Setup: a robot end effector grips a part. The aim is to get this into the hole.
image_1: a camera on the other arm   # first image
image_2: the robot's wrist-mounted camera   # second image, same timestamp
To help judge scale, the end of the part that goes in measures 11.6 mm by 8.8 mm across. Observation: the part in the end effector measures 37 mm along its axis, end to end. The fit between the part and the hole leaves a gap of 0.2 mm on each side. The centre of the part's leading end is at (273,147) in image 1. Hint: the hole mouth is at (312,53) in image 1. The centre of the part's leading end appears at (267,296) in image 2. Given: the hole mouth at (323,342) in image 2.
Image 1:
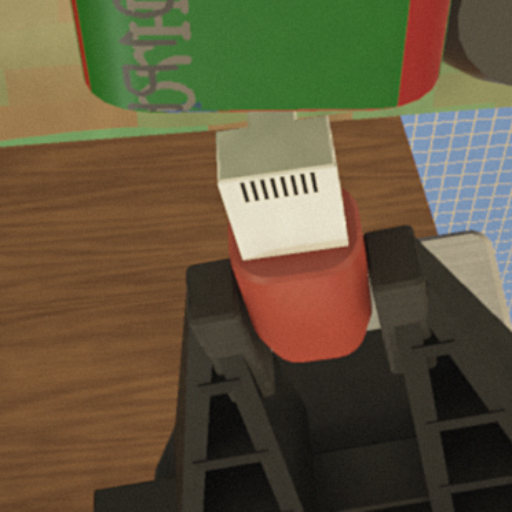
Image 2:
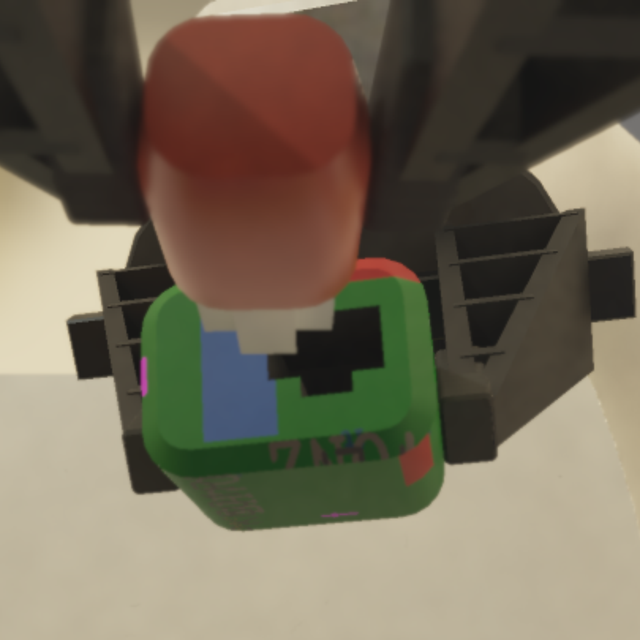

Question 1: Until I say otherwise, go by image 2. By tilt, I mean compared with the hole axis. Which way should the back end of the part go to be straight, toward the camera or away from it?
Away from the camera, by 10°.

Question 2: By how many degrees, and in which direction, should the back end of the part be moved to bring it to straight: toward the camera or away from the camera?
10°, away from the camera

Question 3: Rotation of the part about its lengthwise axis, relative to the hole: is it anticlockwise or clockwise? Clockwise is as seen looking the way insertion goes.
clockwise

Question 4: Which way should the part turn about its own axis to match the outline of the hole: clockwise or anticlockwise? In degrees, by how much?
3° anticlockwise

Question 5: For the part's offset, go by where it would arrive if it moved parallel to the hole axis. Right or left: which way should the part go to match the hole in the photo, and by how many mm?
Right, 3 mm

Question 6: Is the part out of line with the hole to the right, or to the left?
left

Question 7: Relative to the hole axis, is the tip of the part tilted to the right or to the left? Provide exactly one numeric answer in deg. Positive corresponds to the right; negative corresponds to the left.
-6

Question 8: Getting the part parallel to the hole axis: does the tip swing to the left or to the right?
right
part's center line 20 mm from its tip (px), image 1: (299,251)
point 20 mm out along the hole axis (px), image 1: (307,200)
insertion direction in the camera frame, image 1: [0.00, -0.73, -0.68]
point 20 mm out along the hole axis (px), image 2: (291,250)
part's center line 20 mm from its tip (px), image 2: (260,210)
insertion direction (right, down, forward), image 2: [0.18, 0.30, 0.94]
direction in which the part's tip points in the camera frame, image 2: [0.03, 0.18, 0.98]
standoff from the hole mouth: 12 mm
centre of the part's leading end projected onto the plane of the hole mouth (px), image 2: (289,347)
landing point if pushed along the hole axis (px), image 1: (273,52)

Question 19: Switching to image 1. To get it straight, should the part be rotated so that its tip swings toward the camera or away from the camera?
Away from the camera

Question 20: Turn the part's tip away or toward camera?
away
